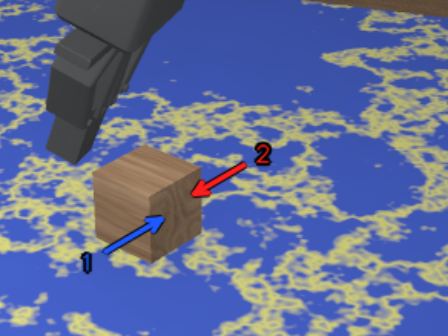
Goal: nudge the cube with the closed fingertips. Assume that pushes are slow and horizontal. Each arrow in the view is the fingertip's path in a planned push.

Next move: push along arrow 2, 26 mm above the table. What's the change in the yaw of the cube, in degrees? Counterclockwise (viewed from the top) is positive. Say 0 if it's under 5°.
-25
